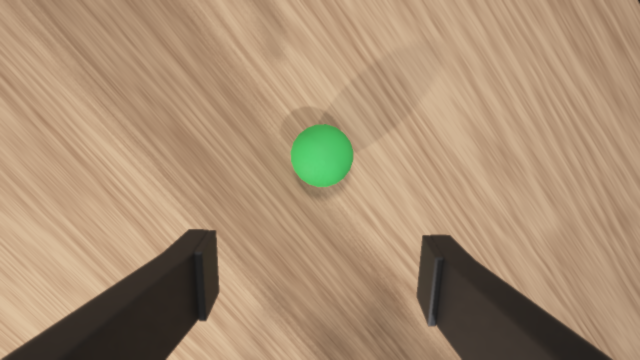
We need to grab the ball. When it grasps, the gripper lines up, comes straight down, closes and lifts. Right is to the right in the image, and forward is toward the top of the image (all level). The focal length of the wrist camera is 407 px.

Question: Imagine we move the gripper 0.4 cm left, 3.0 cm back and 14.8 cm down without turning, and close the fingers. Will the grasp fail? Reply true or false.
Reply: true

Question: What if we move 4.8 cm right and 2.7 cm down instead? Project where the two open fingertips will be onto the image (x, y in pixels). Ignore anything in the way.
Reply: [367, 227] and [533, 231]

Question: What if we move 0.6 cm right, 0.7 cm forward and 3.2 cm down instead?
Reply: [254, 204] and [416, 208]

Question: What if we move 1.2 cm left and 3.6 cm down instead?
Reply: [212, 217] and [368, 221]

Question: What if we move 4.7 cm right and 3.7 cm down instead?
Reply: [362, 217] and [517, 220]

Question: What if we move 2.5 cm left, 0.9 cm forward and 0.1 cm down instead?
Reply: [133, 233] and [335, 238]

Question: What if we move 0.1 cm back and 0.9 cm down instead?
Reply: [225, 250] and [412, 254]

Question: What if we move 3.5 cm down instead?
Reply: [240, 219] and [398, 222]

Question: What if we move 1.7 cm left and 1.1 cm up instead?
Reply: [146, 279] and [365, 284]
